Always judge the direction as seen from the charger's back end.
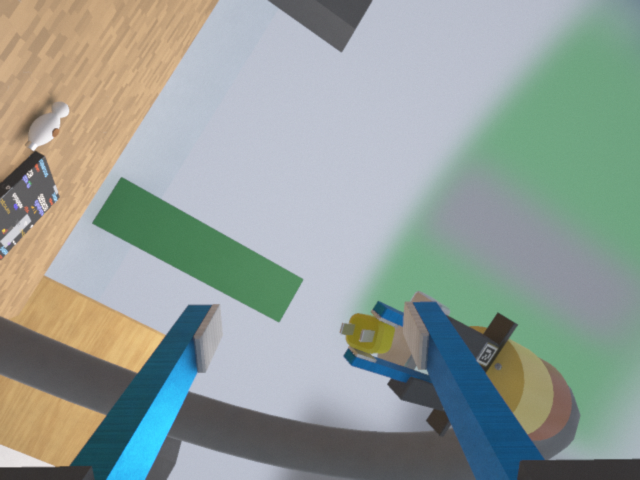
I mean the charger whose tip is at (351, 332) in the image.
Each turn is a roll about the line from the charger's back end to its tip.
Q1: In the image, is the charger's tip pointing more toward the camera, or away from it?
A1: toward
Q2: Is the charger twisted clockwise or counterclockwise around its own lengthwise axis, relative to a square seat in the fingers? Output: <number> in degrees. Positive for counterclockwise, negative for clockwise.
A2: -19
